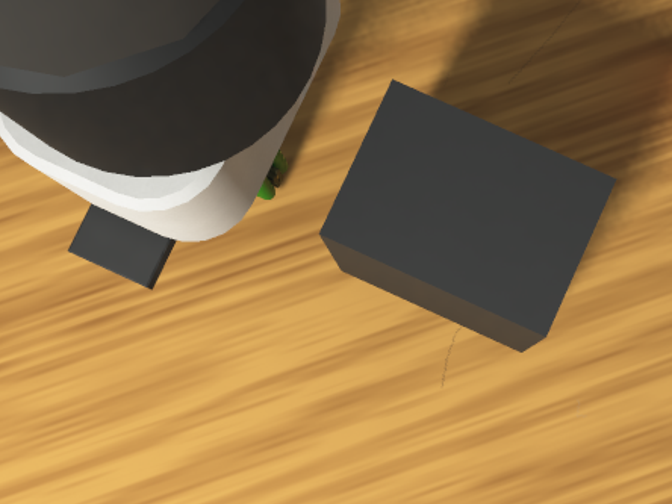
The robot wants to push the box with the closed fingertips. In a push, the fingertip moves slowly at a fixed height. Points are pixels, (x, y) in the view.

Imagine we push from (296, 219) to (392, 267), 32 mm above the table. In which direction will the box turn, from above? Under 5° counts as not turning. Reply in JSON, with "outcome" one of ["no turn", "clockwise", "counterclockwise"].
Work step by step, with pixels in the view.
In the view, it goes mostly right.
The center of mass is at (463, 230). Projected to the push's height, it's at (462, 234).
The push's line passes below the center of mass.
Pushing right, below the center of mass, turns it counterclockwise.
Answer: {"outcome": "counterclockwise"}
